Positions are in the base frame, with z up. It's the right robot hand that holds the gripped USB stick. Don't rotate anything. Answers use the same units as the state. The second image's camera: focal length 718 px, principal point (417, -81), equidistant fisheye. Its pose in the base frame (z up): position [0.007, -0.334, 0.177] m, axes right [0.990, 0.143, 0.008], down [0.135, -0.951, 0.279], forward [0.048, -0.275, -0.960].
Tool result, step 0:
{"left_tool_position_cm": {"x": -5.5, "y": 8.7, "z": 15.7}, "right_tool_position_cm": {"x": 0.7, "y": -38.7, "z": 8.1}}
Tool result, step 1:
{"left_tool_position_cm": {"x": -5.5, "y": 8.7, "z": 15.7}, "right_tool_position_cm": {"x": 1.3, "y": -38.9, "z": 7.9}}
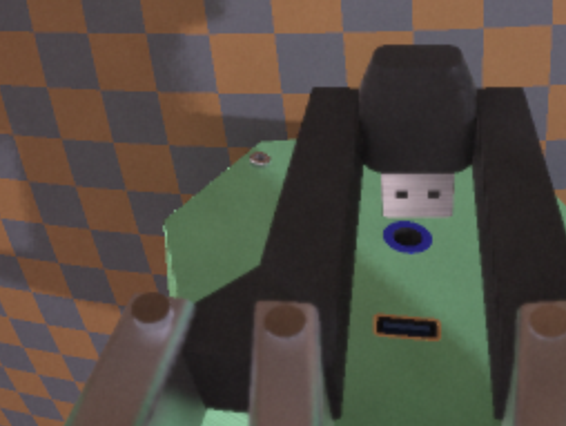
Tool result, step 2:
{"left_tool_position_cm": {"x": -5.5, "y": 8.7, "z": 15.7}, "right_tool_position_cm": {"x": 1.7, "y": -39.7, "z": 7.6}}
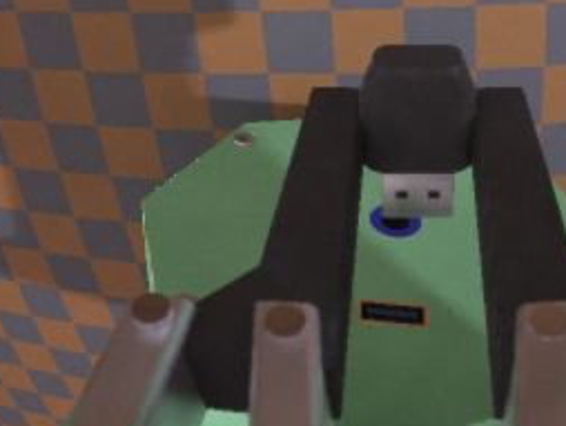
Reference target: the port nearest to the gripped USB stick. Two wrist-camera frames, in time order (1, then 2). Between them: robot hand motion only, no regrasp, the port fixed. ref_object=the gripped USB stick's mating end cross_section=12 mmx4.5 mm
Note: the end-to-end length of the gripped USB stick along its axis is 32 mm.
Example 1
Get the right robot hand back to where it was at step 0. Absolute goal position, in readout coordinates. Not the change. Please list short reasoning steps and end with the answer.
Now at {"x": 1.7, "y": -39.7, "z": 7.6}
Move by {"x": -1.0, "y": 1.0, "z": 0.5}
x: 1.7 - 1.0 = 0.7
y: -39.7 + 1.0 = -38.7
z: 7.6 + 0.5 = 8.1
Answer: {"x": 0.7, "y": -38.7, "z": 8.1}
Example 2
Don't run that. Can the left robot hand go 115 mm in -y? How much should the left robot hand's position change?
{"x": 0.0, "y": -11.5, "z": 0.0}
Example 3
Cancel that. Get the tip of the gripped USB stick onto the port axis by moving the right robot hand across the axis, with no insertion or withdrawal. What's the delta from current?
{"x": -0.1, "y": 0.0, "z": 0.0}
